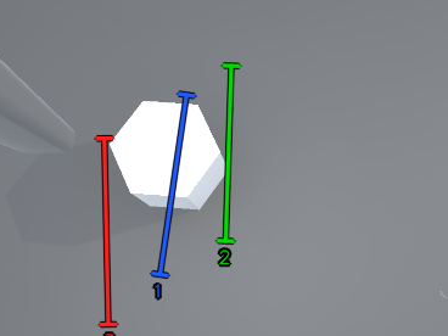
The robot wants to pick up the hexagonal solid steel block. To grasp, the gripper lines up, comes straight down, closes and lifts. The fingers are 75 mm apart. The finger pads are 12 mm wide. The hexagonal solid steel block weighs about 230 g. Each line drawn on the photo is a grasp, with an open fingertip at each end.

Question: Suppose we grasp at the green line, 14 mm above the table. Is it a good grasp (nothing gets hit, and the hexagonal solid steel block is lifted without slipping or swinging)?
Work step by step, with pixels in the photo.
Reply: Open fingertips: [225, 240] and [231, 65]
Way in: clear.
The fingers overlap it by 10 mm from their tips.
They only catch its edge, so the first finger pushes it aside.
Answer: No
